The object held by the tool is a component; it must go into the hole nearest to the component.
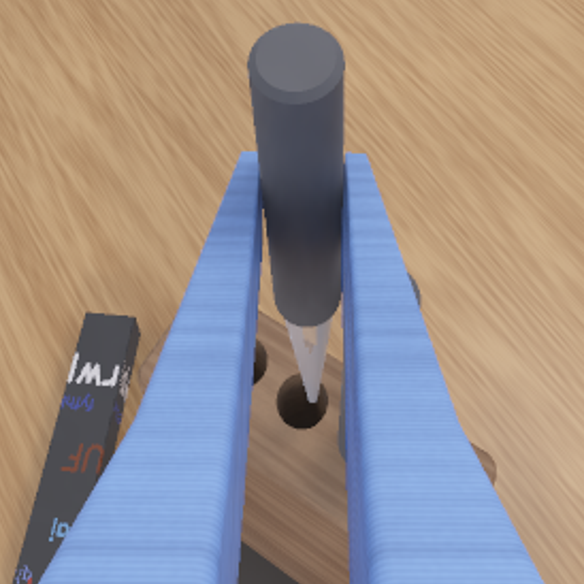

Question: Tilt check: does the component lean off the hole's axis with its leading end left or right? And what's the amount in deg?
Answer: Right, 1°

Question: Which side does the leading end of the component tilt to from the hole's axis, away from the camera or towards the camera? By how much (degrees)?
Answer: Away, 2°

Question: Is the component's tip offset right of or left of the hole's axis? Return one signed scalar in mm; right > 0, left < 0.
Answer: 2
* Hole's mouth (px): [302, 400]
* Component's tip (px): [312, 397]
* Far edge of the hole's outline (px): [302, 373]
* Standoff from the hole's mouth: 1 mm
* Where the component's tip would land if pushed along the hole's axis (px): [312, 400]
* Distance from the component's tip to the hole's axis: 2 mm
